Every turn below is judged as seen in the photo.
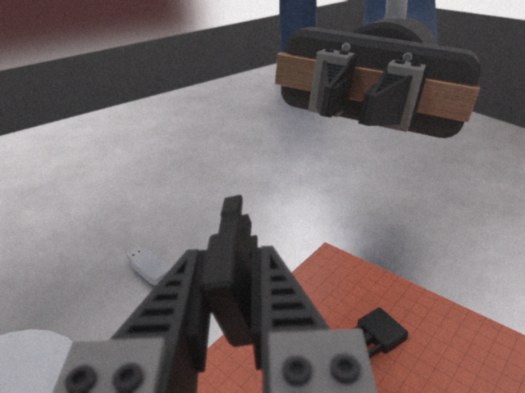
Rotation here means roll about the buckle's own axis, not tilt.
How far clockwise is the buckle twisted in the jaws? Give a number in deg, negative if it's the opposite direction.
-13

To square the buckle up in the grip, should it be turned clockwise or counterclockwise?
Clockwise
